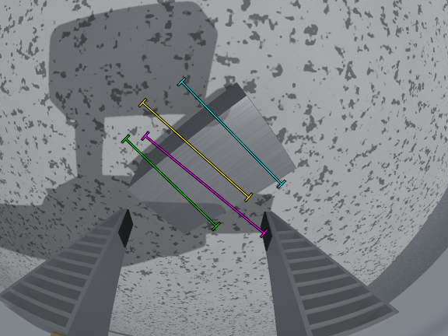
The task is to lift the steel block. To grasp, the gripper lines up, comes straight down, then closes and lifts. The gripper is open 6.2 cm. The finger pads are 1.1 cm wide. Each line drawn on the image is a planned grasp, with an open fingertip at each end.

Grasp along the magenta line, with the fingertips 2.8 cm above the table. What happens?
The fingers miss it, and close on air.
